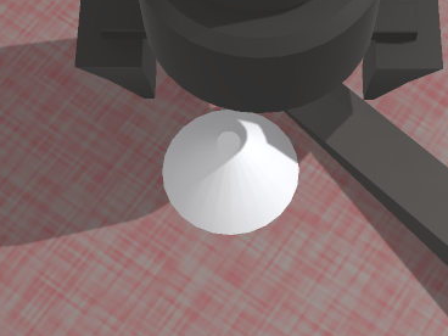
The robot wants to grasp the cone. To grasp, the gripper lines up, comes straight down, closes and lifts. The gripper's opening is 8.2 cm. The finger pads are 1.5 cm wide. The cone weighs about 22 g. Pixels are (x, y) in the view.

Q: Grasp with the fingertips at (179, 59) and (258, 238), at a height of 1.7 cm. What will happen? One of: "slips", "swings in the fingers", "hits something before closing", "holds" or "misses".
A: slips
